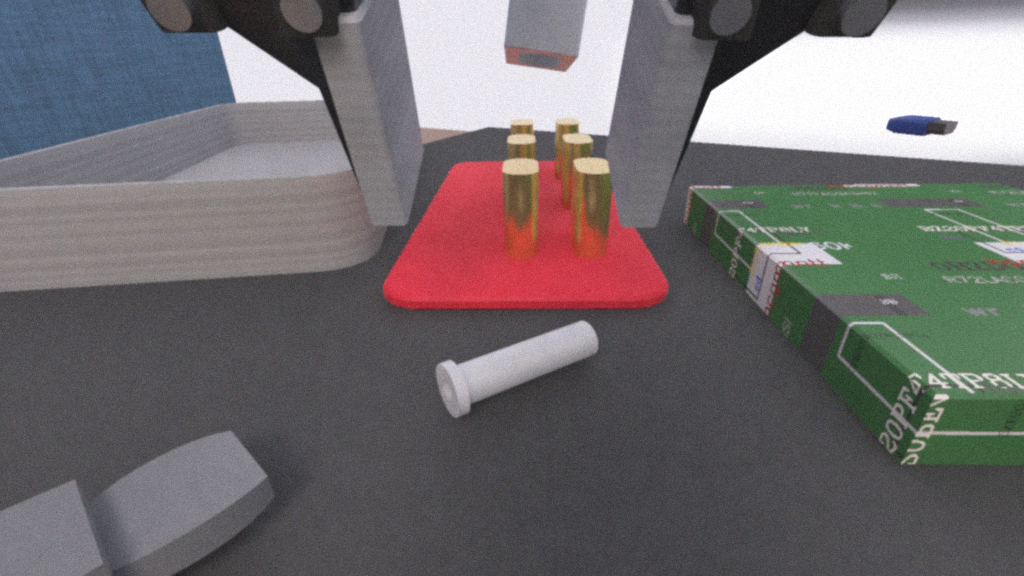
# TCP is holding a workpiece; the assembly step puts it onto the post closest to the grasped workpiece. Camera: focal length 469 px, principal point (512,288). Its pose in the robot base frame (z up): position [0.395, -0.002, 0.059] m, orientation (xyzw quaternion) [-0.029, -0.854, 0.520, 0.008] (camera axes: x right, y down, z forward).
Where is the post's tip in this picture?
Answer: (520,166)
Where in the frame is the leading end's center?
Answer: (538,60)
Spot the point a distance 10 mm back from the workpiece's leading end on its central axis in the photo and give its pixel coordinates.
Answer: (544,17)
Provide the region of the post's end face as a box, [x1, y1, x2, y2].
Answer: [502, 158, 538, 174]
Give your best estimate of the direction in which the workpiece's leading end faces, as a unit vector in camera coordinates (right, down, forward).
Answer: [-0.13, 0.94, 0.31]
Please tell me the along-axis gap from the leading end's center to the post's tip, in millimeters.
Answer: 27
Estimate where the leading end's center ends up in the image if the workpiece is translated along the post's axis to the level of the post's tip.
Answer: (537,165)
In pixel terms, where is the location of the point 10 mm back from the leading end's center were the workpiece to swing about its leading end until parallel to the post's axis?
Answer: (538,15)
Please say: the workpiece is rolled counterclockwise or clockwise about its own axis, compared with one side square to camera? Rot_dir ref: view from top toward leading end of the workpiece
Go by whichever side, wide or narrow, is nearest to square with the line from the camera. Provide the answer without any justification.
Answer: counterclockwise
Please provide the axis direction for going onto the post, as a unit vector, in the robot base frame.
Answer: [0.00, 0.00, -1.00]
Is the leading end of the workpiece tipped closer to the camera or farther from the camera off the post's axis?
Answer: closer
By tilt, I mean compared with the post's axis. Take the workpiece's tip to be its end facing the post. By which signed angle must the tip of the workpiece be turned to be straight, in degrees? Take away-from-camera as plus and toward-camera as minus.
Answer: +9.6°
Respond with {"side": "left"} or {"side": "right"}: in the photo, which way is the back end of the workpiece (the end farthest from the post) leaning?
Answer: {"side": "right"}
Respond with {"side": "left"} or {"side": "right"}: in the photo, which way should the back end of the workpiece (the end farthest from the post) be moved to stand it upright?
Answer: {"side": "left"}
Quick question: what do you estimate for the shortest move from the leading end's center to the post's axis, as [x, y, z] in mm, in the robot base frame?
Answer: [4.8, -0.4, 0.0]
